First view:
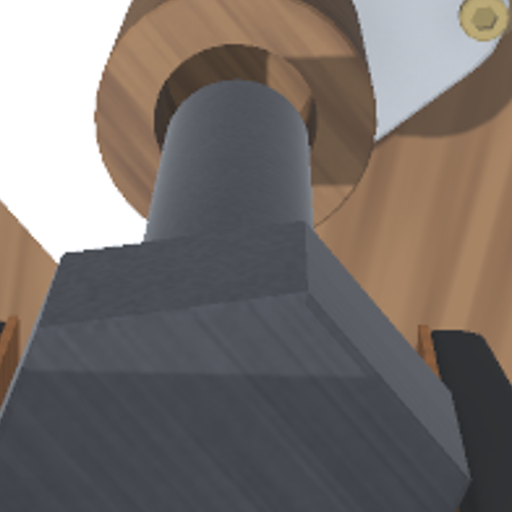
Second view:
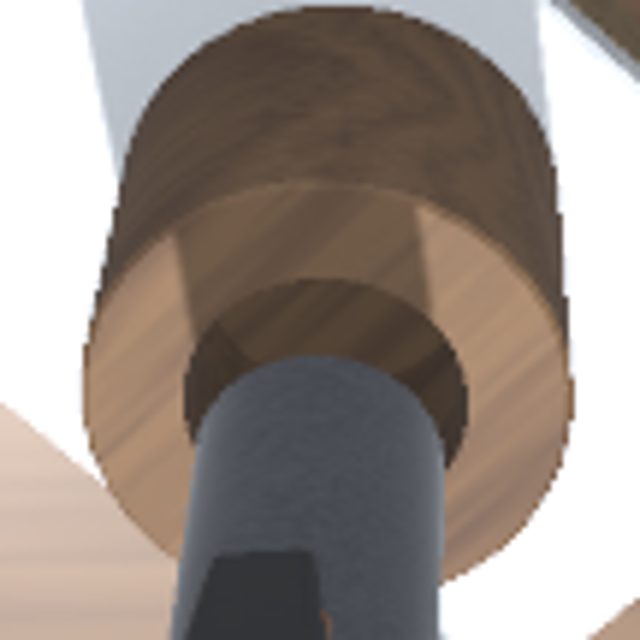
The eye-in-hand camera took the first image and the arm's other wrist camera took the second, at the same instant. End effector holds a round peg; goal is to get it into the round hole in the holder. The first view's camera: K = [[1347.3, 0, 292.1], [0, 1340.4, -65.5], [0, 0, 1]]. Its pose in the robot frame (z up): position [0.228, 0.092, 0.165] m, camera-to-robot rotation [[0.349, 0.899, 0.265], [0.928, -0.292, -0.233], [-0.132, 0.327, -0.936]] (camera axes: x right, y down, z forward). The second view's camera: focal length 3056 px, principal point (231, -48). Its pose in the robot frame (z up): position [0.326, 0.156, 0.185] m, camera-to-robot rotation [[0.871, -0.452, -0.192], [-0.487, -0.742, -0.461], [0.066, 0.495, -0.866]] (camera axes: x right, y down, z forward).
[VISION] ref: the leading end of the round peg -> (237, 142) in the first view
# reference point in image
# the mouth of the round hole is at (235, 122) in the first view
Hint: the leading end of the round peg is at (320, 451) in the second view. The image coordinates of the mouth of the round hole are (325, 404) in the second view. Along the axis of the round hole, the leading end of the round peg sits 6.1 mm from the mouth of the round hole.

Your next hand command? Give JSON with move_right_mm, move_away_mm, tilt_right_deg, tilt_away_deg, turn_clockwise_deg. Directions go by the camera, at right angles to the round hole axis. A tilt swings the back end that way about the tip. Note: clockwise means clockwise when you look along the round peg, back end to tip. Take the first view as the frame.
{"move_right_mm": -0.4, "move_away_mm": 0.1, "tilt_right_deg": 0, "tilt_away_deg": 0, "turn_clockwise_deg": 0}
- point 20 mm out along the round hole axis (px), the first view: (228, 198)
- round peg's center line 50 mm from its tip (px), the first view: (216, 419)
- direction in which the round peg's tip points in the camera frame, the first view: [-0.01, -0.22, 0.98]
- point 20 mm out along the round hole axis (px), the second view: (311, 592)
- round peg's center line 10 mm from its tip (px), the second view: (312, 546)
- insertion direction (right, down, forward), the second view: [0.07, -0.38, 0.92]
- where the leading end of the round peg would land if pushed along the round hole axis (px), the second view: (324, 399)
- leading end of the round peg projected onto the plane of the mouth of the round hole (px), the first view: (239, 121)
